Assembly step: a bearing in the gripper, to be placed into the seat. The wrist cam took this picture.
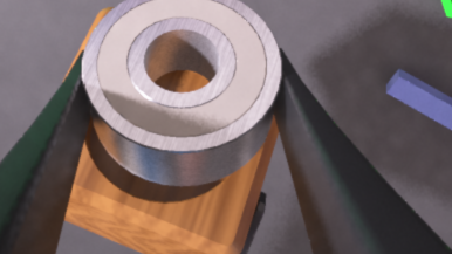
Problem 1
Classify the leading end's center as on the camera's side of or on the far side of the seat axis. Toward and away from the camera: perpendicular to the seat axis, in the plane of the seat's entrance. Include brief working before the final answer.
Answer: Leading end at [181, 99], seat at [166, 117]
Gap along the axis ≈ 16.1 mm
Pushed straight in, it lands at [179, 125]
Its miss has a component of 7.5 px towards the camera
Scale that way ≈ 4.23 px/mm
Offset = 7.5 / 4.23 = 1.8 mm
=> camera's side
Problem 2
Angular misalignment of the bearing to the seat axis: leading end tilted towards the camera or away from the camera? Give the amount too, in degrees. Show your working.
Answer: If it were straight, the bearing would be seen about 22° from end-on
It's seen about 30° from end-on
Its back end leans 30 - 22 = 8° away from the camera, so its leading end points towards the camera
=> towards, 8°
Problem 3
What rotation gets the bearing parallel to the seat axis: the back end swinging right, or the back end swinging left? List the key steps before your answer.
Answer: Leading end at [181, 99]
10 mm back along its center line: [181, 72]
If it were straight, that would be at [183, 78]
The difference has a component of 2.6 px left
At about 5.35 px/mm, that's 2.6 / 5.35 = 0.5 mm
Its back end leans asin(0.5 / 10) = 3° that way, so its leading end points right
=> right
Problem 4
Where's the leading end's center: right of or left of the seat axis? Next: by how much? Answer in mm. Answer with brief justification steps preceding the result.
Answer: Leading end at [181, 99], seat at [166, 117]
Gap along the axis ≈ 16.1 mm
Pushed straight in, it lands at [179, 125]
Its miss has a component of 13.1 px right
Scale that way ≈ 4.44 px/mm
Offset = 13.1 / 4.44 = 3.0 mm
=> right, 3.0 mm
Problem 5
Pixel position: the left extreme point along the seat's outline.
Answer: [84, 111]
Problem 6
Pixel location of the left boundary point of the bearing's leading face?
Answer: [92, 94]
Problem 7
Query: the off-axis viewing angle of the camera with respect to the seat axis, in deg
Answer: 20°
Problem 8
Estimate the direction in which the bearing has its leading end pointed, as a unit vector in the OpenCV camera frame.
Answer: [0.03, 0.61, 0.79]
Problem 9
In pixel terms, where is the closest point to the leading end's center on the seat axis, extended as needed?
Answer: [167, 89]
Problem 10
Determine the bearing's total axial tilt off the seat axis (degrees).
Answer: 9°
